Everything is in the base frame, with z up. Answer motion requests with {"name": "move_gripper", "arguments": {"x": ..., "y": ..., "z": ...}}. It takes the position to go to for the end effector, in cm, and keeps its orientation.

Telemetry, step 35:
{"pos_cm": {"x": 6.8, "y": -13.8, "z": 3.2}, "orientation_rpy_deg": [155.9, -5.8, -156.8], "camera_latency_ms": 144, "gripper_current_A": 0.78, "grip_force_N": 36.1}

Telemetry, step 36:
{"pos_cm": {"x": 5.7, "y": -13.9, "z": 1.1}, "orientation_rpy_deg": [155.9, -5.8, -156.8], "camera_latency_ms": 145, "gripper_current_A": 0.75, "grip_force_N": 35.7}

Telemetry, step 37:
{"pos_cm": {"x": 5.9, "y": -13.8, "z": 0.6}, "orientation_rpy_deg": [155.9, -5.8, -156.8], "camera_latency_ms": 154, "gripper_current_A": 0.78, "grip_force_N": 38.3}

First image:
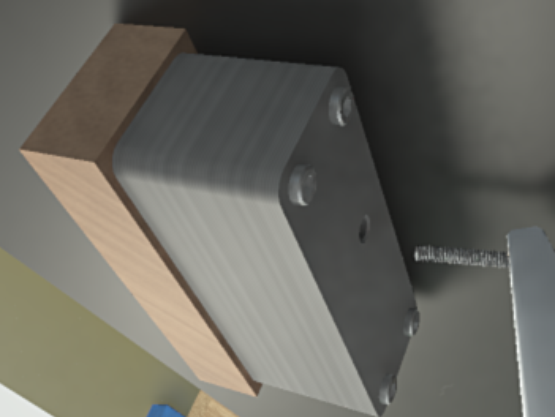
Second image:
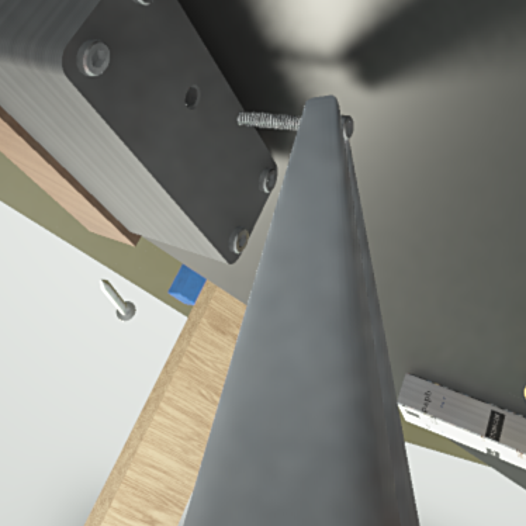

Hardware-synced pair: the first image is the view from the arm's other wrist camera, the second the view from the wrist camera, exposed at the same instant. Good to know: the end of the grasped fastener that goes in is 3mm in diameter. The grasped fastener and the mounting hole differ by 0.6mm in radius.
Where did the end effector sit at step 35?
{"x": 6.8, "y": -13.8, "z": 3.2}
